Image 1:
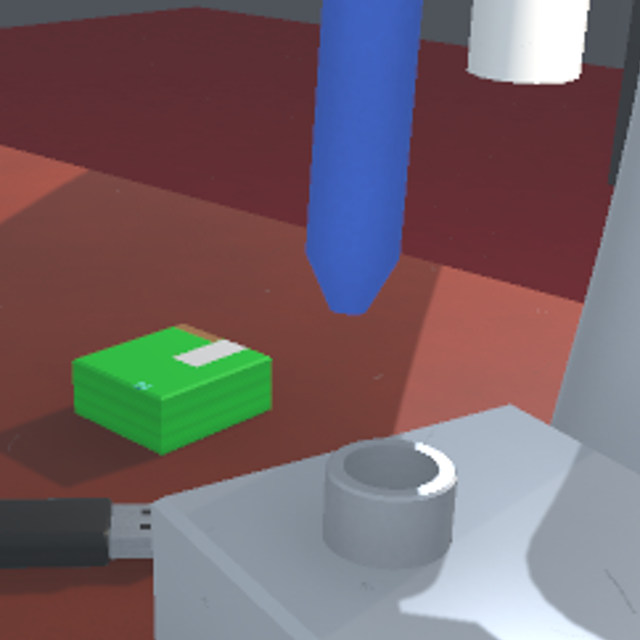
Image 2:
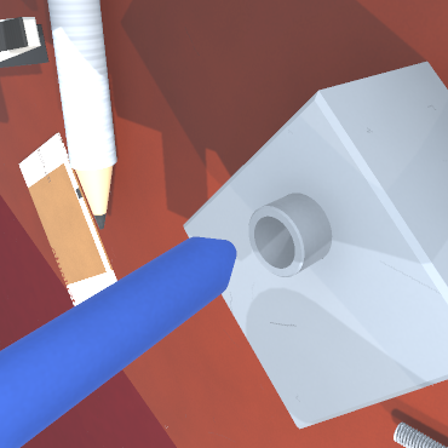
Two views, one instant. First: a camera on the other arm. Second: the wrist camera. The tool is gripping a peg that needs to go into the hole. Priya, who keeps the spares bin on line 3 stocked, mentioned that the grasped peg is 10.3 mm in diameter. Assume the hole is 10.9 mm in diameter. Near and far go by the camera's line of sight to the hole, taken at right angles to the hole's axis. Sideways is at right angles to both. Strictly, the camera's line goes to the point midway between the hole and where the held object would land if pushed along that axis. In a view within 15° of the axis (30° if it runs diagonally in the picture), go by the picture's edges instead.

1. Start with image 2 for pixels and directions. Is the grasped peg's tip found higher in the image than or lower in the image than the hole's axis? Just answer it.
higher
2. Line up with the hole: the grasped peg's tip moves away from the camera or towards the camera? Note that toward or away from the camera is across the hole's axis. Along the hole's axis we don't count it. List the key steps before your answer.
Image 2: leading end at (227, 250), hole at (274, 242)
Image 1: leading end at (348, 310), hole at (391, 466)
Let g be the gap along the axis, d the offset away from image 2's camera, and s the offset downward in image 2
s ≈ -2.5 mm
In image 2 it looks 7.6 mm out along the axis: 0.76 g + 0.65 d + 0.01 s = 7.6
In image 1 it looks 16.9 mm out along the axis: 0.89 g - 0.39 d + 0.24 s = 16.9
Solving: g = 16.4 mm, d = -7.4 mm
Final answer: away
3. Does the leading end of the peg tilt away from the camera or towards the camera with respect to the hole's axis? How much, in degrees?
7 degrees away
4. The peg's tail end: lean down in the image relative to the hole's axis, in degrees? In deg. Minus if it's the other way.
6
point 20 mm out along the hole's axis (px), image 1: (403, 298)
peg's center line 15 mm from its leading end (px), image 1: (358, 172)
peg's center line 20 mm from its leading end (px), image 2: (141, 308)
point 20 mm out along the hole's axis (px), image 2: (195, 283)
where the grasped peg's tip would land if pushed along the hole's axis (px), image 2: (291, 219)
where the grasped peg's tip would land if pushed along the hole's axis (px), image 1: (341, 443)
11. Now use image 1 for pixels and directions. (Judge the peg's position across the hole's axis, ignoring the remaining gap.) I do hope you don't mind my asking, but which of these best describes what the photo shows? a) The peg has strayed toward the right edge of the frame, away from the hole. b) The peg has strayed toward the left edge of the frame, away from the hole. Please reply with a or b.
b
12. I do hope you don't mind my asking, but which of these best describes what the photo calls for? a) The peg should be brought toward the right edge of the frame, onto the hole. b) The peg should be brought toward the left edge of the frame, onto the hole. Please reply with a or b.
a
